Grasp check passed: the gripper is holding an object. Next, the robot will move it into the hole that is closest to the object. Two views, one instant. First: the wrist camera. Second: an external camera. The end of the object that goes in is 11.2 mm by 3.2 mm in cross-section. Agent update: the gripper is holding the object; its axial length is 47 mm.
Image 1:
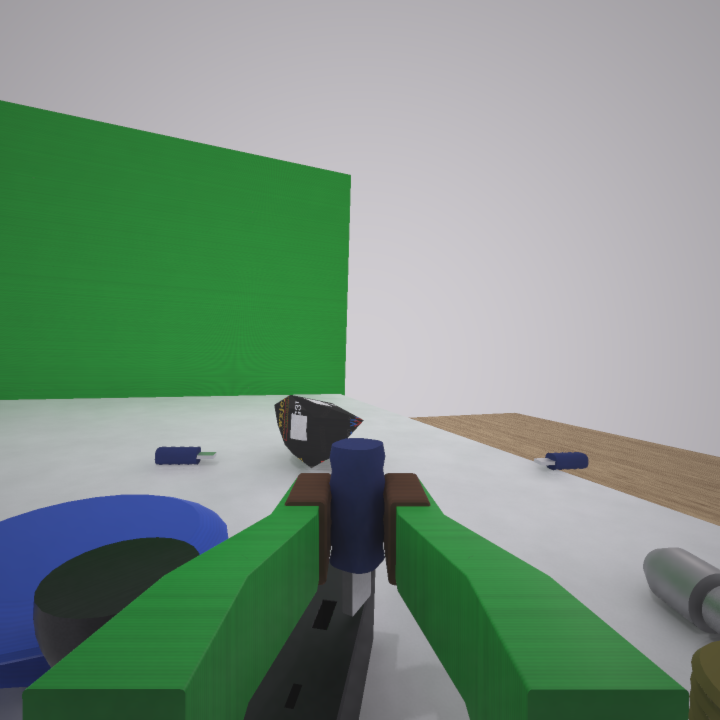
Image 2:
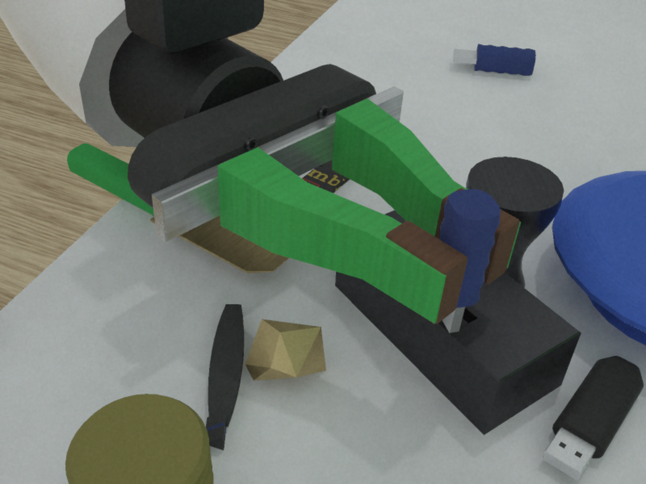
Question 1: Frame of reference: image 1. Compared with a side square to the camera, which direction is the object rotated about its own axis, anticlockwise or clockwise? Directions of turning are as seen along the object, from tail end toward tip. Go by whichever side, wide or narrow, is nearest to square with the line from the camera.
clockwise
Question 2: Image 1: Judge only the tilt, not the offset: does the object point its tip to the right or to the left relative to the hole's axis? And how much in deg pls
right, 1.5 deg
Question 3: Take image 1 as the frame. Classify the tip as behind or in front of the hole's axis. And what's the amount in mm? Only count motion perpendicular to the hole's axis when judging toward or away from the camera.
behind, 1 mm
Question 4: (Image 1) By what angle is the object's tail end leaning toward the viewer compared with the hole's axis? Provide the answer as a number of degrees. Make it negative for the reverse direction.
-0.5
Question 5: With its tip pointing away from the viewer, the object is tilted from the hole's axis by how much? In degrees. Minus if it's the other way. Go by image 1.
-0.5
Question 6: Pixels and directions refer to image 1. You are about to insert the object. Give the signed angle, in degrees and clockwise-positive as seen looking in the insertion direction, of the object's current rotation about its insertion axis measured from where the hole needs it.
+18.9°
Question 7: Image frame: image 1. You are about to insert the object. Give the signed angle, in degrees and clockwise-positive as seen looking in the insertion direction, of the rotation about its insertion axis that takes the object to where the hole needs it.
-18.9°
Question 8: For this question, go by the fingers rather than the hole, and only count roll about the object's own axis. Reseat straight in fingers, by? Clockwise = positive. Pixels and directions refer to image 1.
-28.6°
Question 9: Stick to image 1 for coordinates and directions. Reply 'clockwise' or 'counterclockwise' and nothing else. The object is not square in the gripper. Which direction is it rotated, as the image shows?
clockwise
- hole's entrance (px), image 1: [324, 613]
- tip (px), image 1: [357, 604]
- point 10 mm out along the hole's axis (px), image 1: [325, 579]
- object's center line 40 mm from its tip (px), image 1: [357, 467]
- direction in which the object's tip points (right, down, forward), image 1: [0.00, 1.00, 0.02]
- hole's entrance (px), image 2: [460, 309]
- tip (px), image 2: [447, 320]
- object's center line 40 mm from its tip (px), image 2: [469, 223]
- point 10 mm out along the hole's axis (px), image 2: [464, 287]
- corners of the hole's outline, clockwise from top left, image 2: [443, 300], [452, 296], [477, 317], [468, 322]
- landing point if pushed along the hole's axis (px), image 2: [446, 325]
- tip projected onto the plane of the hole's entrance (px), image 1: [356, 611]
